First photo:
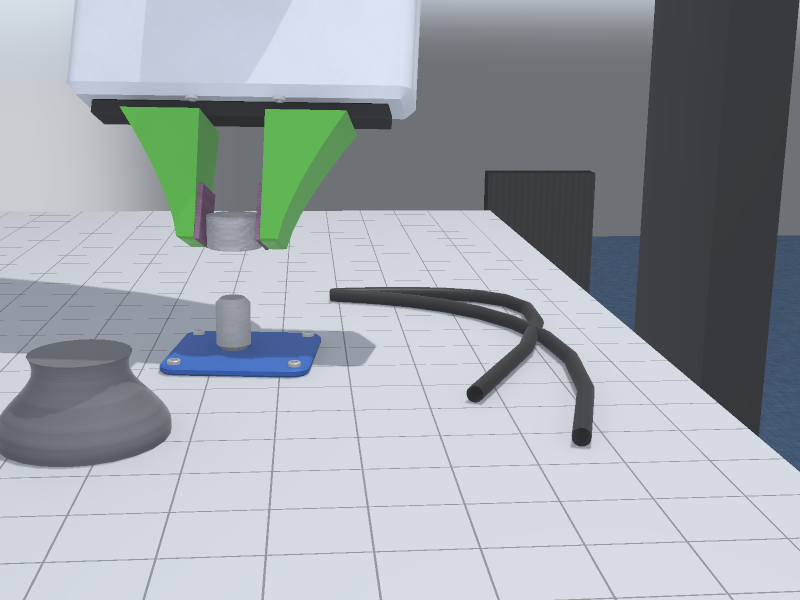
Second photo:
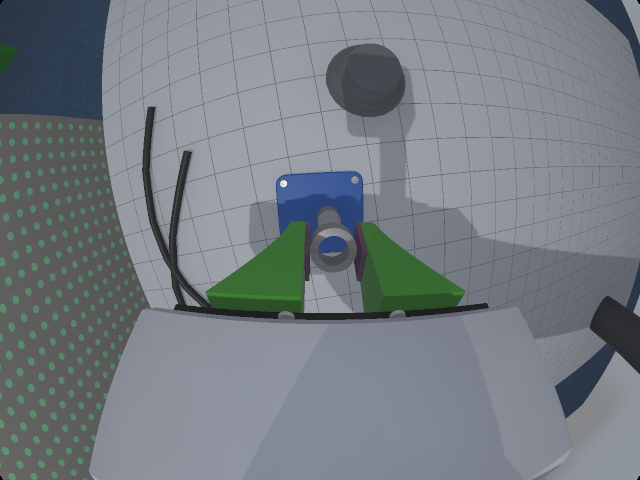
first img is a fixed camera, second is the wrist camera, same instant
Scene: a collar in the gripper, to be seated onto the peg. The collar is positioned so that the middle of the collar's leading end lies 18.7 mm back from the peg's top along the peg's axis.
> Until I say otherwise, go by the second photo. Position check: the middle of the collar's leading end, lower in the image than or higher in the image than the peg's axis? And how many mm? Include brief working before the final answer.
Leading end at (331, 243), peg at (329, 222)
Gap along the axis ≈ 18.7 mm
Pushed straight on, it lands at (329, 233)
Its miss has a component of 10.8 px toward the bottom of the picture
Scale that way ≈ 1.71 px/mm
Offset = 10.8 / 1.71 = 6.3 mm
Final answer: Lower, 6.3 mm

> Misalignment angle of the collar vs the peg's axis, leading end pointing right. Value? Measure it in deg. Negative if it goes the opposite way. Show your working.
Leading end at (331, 243)
10 mm back along its center line: (333, 249)
If it were straight, that would be at (333, 249)
The difference has a component of 0.0 px left
At about 2.16 px/mm, that's 0.0 / 2.16 = 0.0 mm
Its tail end leans asin(0.0 / 10) = 0° that way
Final answer: 0

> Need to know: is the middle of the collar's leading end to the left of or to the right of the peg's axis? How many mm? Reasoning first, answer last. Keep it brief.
Leading end at (331, 243), peg at (329, 222)
Gap along the axis ≈ 18.7 mm
Pushed straight on, it lands at (329, 233)
Its miss has a component of 0.1 px right
Scale that way ≈ 1.76 px/mm
Offset = 0.1 / 1.76 = 0.1 mm
Final answer: Right, 0.1 mm

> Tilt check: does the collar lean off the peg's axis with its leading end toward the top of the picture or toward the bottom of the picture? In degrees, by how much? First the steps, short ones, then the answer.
Leading end at (331, 243)
10 mm back along its center line: (333, 249)
If it were straight, that would be at (333, 249)
The difference has a component of 0.0 px toward the bottom of the picture
At about 2.06 px/mm, that's 0.0 / 2.06 = 0.0 mm
Its tail end leans asin(0.0 / 10) = 0° that way
Final answer: 0°
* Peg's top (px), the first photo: (232, 297)
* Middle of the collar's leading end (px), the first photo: (235, 246)
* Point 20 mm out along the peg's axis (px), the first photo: (231, 246)
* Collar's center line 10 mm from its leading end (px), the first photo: (234, 221)
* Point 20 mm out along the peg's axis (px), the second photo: (331, 231)
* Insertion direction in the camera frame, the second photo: [-0.02, -0.29, 0.96]
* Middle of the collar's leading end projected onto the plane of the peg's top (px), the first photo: (236, 293)

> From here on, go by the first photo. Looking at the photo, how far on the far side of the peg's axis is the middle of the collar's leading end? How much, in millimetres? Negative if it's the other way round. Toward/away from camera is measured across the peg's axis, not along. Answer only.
6.1

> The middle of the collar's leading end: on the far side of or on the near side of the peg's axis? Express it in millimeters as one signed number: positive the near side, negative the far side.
-6.1
